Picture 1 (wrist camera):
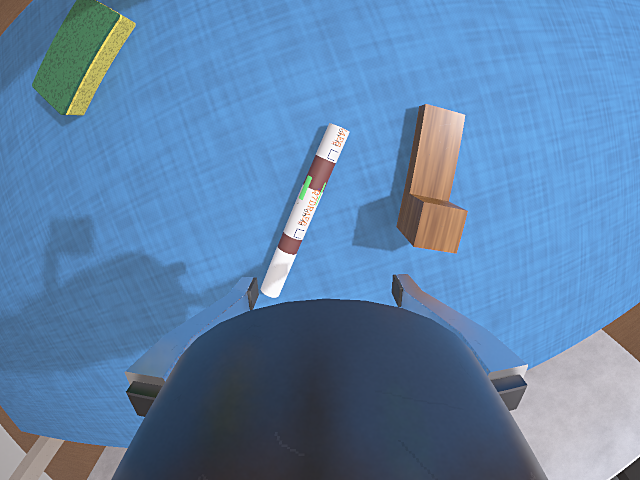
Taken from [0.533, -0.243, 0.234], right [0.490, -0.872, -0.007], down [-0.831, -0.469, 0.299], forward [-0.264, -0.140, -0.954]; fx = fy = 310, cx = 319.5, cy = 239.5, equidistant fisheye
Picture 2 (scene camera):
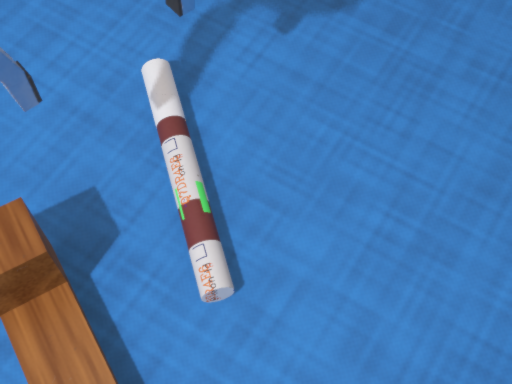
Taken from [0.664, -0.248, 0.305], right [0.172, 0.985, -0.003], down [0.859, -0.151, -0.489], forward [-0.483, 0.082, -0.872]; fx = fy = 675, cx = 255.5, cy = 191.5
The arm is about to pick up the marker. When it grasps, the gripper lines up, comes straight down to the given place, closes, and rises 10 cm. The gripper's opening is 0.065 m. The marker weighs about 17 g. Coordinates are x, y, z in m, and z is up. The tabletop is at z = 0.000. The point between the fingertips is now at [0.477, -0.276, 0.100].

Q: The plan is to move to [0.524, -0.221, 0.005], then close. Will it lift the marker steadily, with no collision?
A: No

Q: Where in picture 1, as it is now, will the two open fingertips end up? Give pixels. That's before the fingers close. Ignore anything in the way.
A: [246, 144] and [334, 140]
